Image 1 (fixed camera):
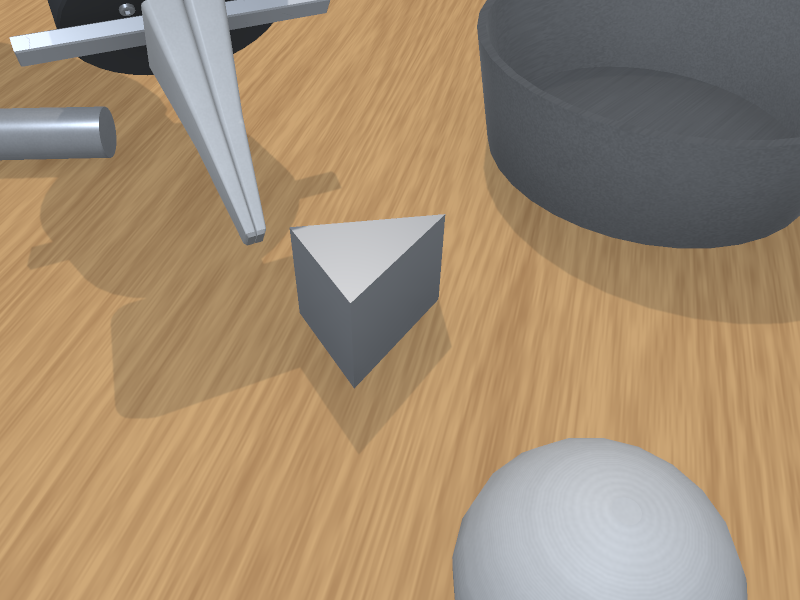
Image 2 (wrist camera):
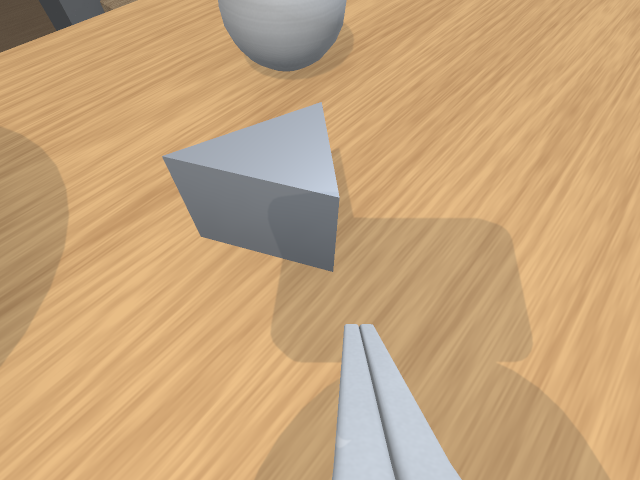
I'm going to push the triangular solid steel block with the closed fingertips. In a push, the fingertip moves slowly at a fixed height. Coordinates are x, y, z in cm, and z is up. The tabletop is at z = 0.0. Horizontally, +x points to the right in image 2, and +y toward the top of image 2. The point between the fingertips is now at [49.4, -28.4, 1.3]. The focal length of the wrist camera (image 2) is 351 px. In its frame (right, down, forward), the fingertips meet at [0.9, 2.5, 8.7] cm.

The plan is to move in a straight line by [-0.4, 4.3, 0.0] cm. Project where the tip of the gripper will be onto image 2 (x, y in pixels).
[337, 206]

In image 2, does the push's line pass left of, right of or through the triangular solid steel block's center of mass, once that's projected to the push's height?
Right of it

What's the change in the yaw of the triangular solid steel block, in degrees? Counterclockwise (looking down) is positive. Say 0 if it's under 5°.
31

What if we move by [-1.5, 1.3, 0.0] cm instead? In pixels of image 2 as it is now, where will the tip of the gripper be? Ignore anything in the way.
[300, 292]

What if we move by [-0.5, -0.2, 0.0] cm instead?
[337, 353]
